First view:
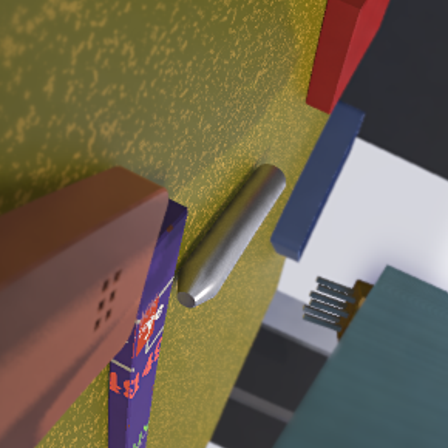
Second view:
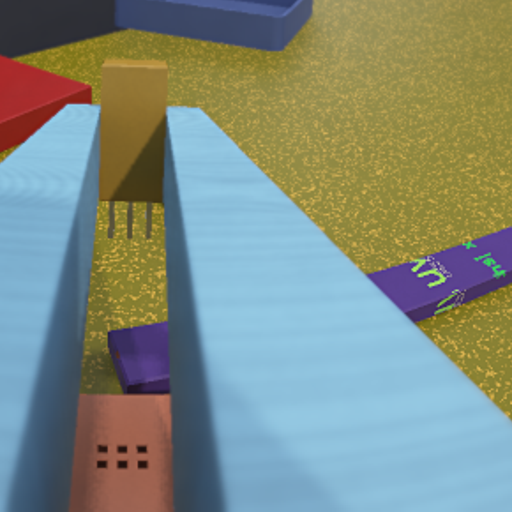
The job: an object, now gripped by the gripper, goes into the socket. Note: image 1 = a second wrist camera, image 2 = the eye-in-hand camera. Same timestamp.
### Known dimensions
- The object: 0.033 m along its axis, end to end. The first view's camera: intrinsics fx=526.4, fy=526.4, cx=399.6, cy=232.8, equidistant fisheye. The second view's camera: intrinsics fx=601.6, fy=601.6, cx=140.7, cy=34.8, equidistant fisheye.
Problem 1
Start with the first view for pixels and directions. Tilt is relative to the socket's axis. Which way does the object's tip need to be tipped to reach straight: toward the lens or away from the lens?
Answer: Away from the lens, by 10°.
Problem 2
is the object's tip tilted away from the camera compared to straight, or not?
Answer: no
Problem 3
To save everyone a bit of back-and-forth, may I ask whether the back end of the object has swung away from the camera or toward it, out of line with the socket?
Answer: Away
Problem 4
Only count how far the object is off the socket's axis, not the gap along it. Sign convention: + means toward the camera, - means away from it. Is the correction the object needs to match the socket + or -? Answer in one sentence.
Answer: The correction is +.
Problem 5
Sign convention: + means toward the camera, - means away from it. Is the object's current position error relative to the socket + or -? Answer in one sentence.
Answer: The error is -.
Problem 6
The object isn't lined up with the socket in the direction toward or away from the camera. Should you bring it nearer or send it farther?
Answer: Nearer
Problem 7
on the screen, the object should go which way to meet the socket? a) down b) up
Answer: a
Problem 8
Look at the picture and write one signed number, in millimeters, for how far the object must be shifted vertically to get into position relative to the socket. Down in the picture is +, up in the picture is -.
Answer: +15.6 mm
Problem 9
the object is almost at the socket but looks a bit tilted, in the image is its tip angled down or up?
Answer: its tip is angled down.
